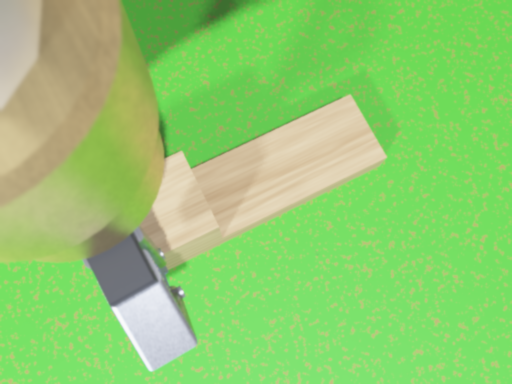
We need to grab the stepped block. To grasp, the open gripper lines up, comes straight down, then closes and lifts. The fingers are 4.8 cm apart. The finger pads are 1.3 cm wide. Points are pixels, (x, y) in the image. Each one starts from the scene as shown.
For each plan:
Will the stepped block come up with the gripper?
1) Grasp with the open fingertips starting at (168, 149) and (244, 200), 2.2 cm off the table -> No
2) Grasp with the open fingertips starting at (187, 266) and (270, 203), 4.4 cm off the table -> No
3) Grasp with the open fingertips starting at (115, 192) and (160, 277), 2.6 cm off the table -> Yes
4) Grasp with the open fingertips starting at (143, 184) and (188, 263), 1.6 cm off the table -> Yes
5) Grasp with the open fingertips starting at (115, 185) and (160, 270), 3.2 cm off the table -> Yes
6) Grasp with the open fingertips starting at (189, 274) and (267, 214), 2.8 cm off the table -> No
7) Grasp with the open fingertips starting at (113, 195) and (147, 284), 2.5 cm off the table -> Yes
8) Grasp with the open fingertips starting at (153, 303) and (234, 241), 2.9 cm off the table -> No
